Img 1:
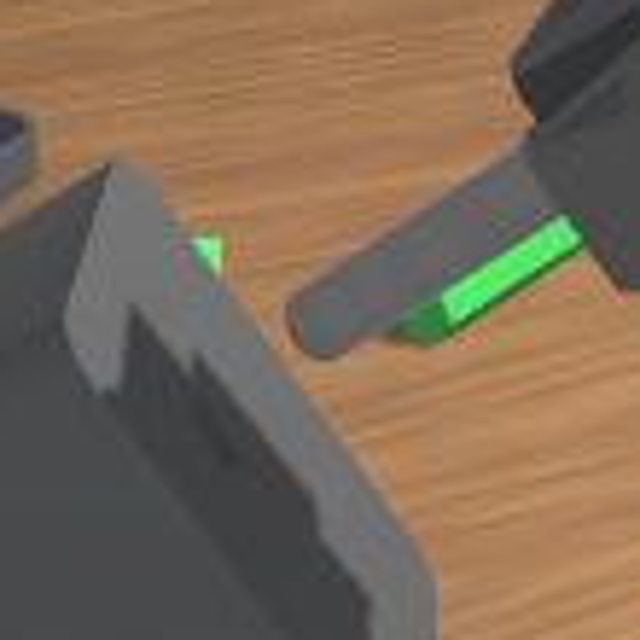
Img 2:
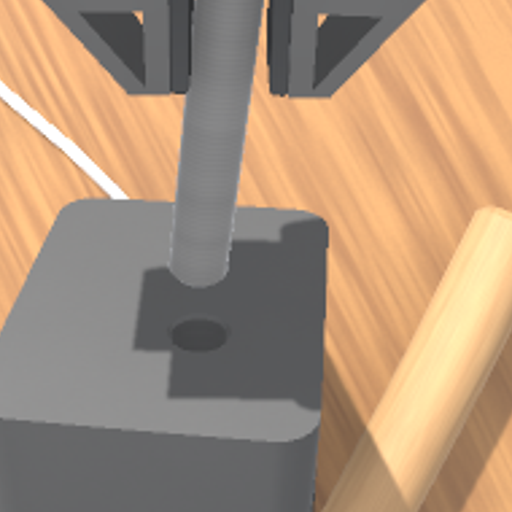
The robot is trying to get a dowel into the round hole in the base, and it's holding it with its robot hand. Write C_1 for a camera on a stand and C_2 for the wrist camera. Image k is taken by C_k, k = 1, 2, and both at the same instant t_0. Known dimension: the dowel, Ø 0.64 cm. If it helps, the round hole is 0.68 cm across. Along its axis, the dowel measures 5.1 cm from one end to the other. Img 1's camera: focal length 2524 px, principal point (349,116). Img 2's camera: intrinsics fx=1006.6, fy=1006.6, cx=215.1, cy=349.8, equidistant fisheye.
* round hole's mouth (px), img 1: (218,431)
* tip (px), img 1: (302,334)
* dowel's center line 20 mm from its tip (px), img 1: (508,201)
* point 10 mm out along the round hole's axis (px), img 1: (323,370)
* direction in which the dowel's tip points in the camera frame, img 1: [-0.78, 0.53, 0.34]
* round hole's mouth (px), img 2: (199,332)
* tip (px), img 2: (197,274)
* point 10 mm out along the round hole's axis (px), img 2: (199,260)
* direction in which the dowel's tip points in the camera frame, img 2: [-0.10, 0.74, 0.66]
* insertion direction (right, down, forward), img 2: [-0.01, 0.80, 0.60]
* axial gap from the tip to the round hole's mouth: 10 mm
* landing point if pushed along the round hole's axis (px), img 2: (197,350)
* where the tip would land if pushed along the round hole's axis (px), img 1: (192,398)

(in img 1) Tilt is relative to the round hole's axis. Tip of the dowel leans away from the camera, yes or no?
Yes

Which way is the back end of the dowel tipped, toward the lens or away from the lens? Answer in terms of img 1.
Toward the lens

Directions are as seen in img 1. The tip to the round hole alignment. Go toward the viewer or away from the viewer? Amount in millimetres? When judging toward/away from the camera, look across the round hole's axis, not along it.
away, 2 mm

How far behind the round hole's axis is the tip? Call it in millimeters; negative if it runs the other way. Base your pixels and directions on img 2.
-4

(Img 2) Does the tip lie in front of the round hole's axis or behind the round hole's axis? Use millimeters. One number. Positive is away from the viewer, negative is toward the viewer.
-4
